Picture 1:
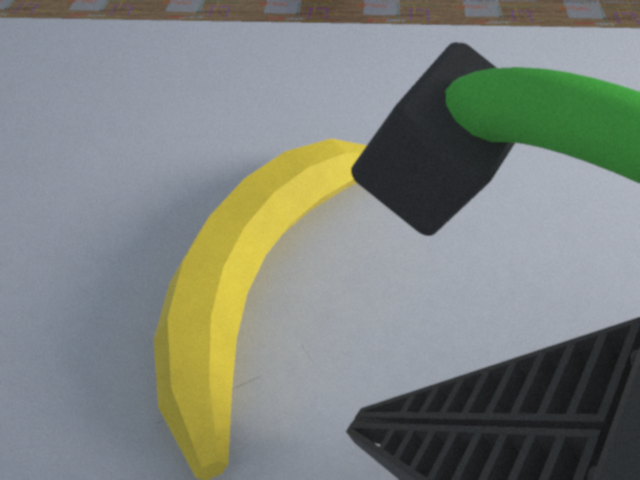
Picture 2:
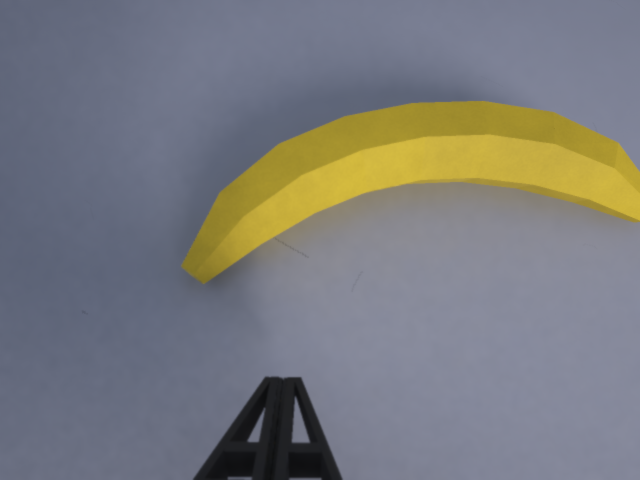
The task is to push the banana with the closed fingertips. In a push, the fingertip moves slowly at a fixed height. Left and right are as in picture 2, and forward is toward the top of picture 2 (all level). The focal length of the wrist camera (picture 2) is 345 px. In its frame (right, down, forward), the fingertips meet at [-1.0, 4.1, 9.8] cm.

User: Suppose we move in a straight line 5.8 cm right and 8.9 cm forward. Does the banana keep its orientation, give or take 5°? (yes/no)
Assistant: yes

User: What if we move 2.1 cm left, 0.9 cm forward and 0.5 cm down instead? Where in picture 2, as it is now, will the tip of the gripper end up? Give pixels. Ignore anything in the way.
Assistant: [218, 352]

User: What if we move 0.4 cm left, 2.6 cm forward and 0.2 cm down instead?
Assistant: [275, 296]
